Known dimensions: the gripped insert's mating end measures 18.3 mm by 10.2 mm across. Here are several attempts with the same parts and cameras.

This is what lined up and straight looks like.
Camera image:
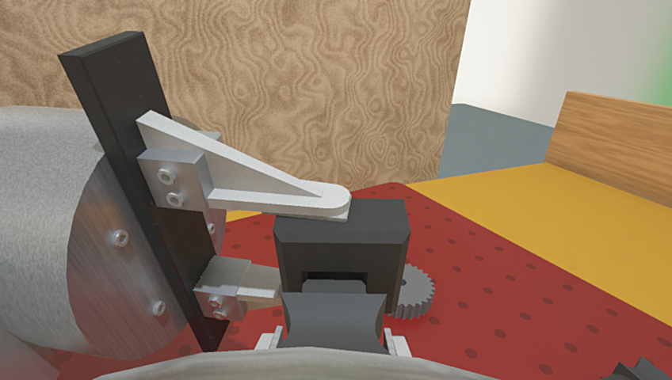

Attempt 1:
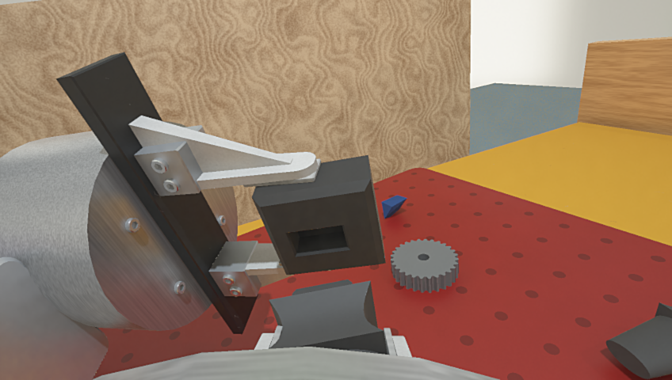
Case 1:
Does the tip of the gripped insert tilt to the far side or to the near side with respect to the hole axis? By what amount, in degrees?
10 degrees to the far side
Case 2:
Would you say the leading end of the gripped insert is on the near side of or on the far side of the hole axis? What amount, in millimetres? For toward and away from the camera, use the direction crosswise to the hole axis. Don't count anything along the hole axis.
5.7 mm to the far side
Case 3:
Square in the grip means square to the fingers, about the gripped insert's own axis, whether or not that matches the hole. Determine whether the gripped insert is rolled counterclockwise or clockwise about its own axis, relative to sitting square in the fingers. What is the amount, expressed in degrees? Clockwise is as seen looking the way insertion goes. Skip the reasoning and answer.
10 degrees counterclockwise
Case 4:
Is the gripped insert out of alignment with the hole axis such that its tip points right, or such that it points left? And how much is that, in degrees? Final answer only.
6 degrees left
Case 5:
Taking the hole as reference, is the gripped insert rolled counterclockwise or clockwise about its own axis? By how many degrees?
2 degrees clockwise
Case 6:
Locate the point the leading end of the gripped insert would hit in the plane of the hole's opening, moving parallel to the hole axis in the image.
[327, 253]
